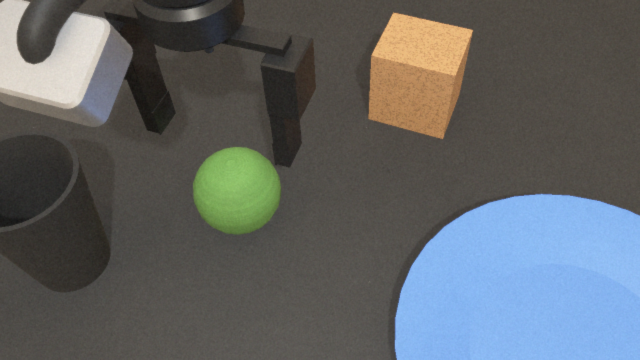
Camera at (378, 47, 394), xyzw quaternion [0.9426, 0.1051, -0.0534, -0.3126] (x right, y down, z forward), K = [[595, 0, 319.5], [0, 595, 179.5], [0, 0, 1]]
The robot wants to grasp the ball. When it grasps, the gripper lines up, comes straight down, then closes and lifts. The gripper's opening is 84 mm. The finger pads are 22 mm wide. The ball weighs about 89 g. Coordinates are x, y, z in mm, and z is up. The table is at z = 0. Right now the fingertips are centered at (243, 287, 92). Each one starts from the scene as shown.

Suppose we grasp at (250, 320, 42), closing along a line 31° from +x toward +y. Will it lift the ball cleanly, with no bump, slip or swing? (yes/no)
no

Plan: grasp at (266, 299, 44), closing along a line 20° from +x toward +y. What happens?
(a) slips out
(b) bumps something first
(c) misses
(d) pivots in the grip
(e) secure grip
b

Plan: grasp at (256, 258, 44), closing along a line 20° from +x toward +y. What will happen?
It slips out as the fingers close.

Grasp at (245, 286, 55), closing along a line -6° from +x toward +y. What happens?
It slips out of the fingers as they lift.

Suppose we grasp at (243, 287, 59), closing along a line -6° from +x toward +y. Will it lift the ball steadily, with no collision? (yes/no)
no

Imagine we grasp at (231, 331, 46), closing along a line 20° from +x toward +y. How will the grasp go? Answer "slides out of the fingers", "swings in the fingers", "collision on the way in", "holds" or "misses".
misses
